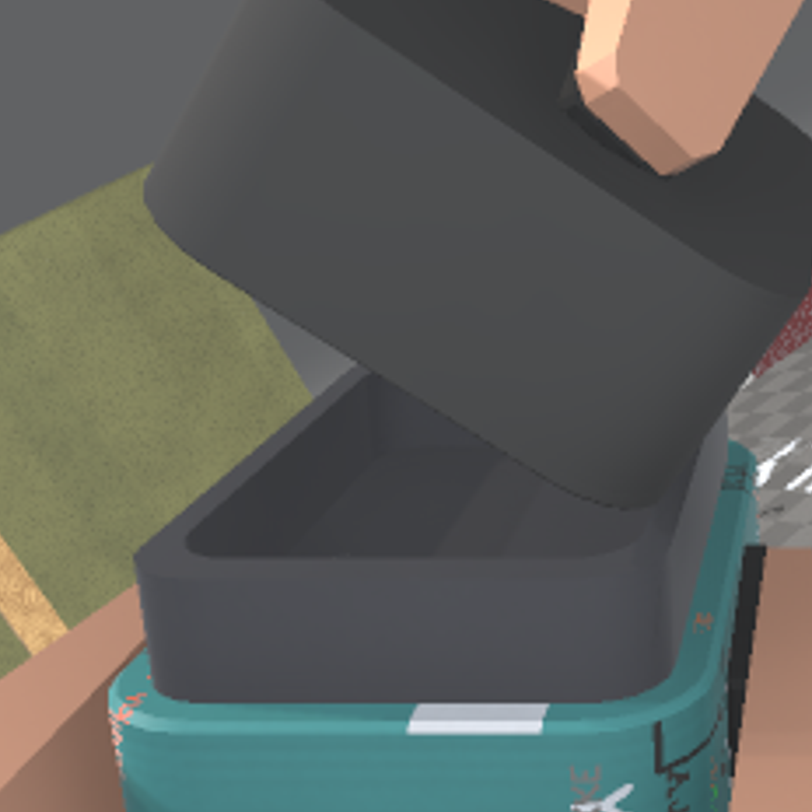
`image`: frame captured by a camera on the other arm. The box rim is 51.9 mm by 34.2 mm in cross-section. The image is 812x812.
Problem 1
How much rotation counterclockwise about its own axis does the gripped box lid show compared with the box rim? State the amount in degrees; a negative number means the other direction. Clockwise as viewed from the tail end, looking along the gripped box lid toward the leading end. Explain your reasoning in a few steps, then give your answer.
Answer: Across its leading end, its midline runs from [275, 122] to [697, 396]
Matched to the box rim, that would run from [274, 122] to [697, 396]
So it's rolled about 0°
Answer: 0
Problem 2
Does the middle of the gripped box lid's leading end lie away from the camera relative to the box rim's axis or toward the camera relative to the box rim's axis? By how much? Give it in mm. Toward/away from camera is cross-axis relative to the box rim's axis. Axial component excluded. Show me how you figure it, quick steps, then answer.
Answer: Leading end at [492, 263], box rim at [482, 442]
Gap along the axis ≈ 12.3 mm
Pushed straight on, it lands at [503, 408]
Its miss has a component of 32.6 px away from the camera
Scale that way ≈ 3.74 px/mm
Offset = 32.6 / 3.74 = 8.7 mm
Answer: Away, 8.7 mm
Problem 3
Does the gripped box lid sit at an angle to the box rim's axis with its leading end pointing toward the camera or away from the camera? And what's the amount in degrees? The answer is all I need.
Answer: Away, 13°
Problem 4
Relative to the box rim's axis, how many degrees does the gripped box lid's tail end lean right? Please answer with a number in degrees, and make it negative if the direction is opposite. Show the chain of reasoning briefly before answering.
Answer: Leading end at [492, 263]
10 mm back along its center line: [556, 162]
If it were straight, that would be at [483, 138]
The difference has a component of 70.2 px right
At about 12.95 px/mm, that's 70.2 / 12.95 = 5.4 mm
Its tail end leans asin(5.4 / 10) = 33° that way, so its leading end points left
Answer: 33
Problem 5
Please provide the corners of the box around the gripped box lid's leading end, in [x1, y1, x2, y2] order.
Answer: [94, 72, 731, 544]
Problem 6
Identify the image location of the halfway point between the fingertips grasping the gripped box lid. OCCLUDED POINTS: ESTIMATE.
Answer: [534, 191]
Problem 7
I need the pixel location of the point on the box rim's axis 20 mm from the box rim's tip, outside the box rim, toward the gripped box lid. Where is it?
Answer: [462, 186]
